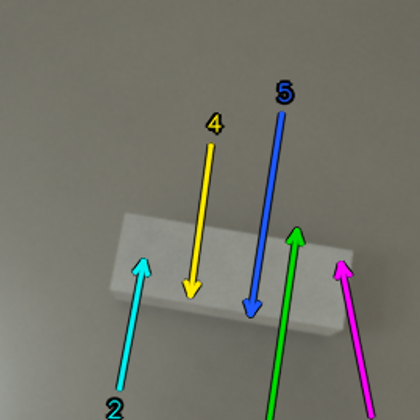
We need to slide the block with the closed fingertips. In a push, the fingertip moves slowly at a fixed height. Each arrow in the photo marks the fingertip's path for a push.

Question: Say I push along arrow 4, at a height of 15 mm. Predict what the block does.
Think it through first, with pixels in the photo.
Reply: The push goes from [211, 145] to [190, 295].
In the photo, it goes mostly down.
The center of mass is at [230, 276].
The push's line passes left of the center of mass.
Pushing down, left of the center of mass, turns it counterclockwise.
Answer: It slides, and turns counterclockwise by about 45° (seen from above).
